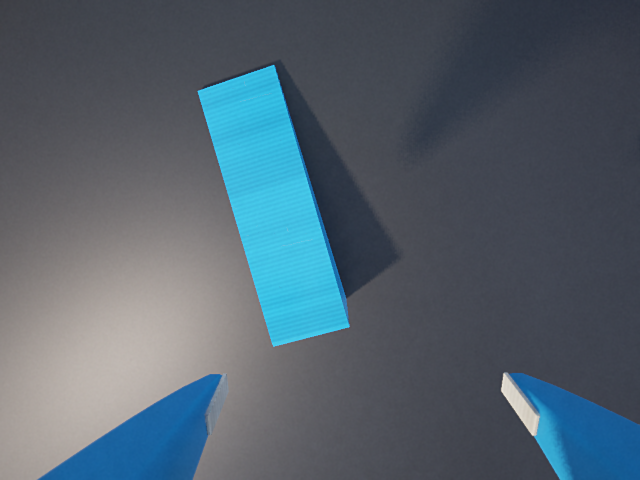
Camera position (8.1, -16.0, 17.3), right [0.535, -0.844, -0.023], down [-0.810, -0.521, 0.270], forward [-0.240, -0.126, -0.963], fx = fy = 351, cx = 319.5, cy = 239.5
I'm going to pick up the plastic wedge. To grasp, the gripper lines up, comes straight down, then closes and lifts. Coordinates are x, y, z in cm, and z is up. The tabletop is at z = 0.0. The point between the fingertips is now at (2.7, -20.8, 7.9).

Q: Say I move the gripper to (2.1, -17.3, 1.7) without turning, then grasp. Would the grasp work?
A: Yes
